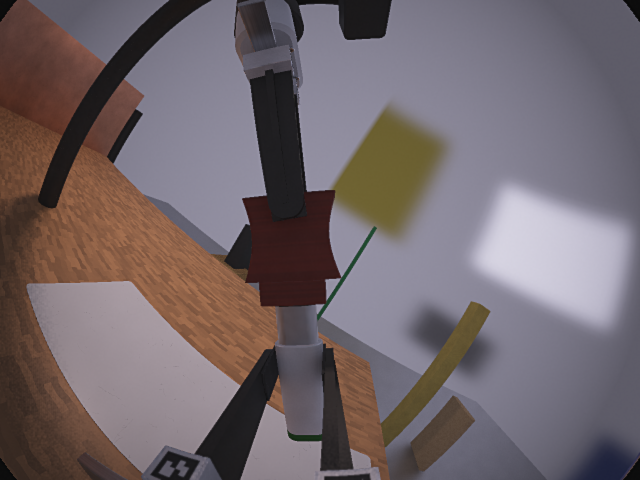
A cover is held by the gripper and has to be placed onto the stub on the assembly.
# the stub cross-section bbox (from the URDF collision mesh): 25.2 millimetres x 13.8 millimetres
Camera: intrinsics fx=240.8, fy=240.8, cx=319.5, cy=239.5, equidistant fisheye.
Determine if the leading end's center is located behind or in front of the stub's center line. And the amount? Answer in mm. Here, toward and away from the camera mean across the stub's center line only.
Unclear from this view: probably between 9.0 mm in front and 6.0 mm behind. A closer look or another angle would help.

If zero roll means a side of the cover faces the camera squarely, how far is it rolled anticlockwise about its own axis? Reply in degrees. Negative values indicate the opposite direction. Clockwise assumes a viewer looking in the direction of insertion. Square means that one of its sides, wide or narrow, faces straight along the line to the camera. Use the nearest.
-9
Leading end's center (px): [295, 301]
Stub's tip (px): [295, 304]
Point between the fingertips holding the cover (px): [292, 221]
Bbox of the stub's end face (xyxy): [275, 301, 315, 306]
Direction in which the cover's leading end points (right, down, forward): [0.07, 0.99, -0.08]
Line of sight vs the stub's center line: 79°
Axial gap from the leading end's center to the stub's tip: 2.3 mm
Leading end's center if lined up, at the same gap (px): [295, 300]
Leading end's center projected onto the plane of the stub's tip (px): [295, 305]
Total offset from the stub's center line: 4.0 mm
